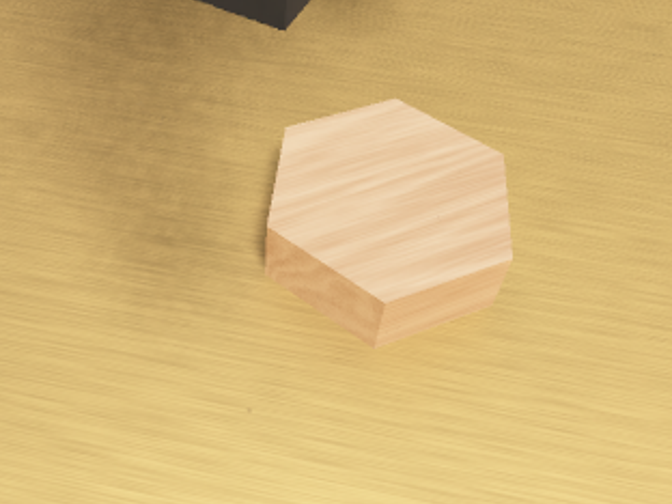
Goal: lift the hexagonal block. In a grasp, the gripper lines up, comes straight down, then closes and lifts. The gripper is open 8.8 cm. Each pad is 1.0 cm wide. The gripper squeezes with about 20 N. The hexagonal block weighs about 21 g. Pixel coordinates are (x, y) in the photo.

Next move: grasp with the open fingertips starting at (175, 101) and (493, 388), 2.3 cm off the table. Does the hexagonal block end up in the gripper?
No.
